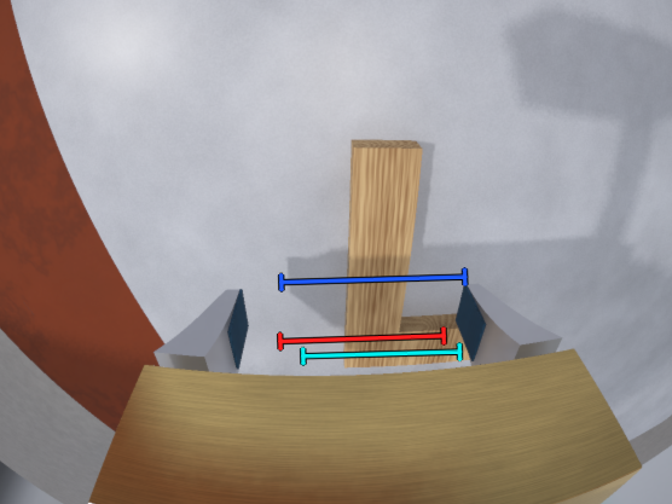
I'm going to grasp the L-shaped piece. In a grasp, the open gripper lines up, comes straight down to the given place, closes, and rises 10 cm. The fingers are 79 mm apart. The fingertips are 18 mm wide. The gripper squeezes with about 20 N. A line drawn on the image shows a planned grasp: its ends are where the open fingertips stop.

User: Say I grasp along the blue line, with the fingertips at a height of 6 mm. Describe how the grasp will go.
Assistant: It's held firmly, and lifts cleanly.
